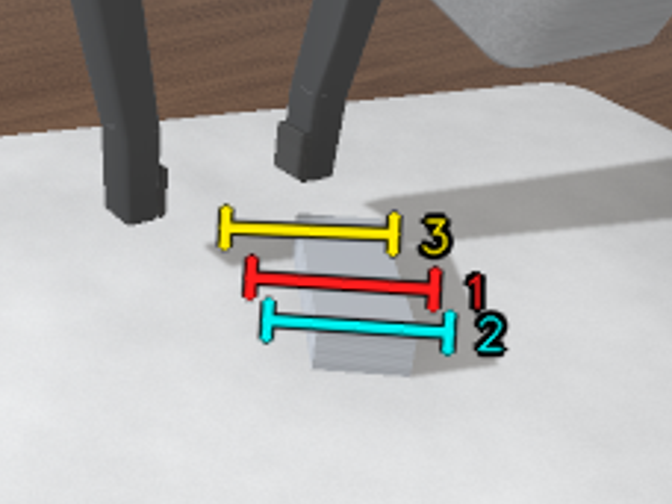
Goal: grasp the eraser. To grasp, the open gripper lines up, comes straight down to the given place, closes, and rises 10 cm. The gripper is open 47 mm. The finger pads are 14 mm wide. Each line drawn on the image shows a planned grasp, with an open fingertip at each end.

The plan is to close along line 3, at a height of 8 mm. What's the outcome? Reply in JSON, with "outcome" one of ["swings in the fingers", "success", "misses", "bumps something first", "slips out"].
{"outcome": "success"}
